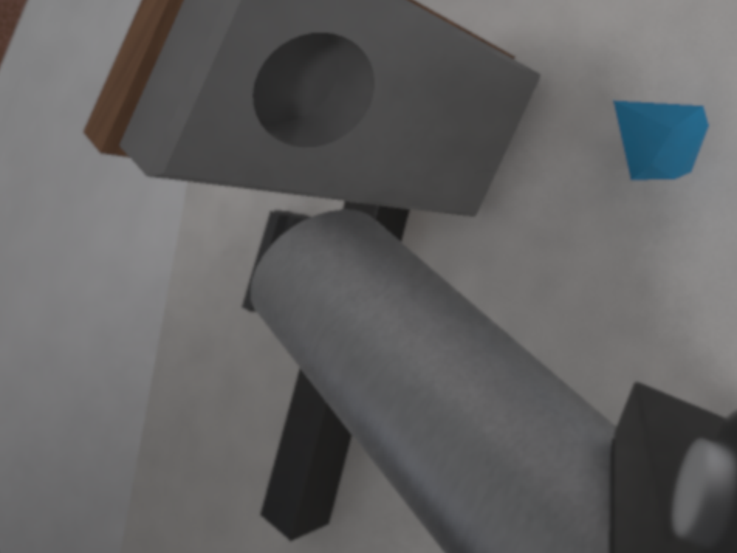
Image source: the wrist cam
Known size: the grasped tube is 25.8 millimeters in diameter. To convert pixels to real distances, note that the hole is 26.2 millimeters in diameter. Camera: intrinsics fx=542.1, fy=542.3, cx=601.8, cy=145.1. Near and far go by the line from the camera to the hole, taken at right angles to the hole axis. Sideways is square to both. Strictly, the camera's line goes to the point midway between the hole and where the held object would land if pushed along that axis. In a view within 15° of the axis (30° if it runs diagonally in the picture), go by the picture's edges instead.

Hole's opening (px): (318, 91)
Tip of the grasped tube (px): (323, 268)
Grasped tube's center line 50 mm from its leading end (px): (490, 440)
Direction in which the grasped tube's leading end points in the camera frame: [-0.76, -0.40, 0.51]
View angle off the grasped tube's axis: 45°
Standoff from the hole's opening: 25 mm
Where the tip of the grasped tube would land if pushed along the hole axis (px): (265, 213)
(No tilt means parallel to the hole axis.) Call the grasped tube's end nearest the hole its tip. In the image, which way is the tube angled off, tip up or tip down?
Tip up
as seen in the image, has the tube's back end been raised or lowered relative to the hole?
it's been lowered.
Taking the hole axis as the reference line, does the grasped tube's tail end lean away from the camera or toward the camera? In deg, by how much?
0°
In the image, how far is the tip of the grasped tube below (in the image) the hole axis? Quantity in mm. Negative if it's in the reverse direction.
26
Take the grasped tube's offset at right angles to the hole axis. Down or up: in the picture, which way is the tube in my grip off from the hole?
down
